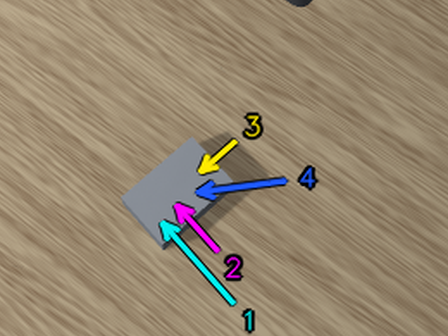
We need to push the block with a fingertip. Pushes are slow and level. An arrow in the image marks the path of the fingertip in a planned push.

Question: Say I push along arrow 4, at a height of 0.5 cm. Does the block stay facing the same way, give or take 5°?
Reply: Yes.

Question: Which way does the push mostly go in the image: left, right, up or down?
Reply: left

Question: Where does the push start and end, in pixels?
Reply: From [284, 180] to [198, 192]
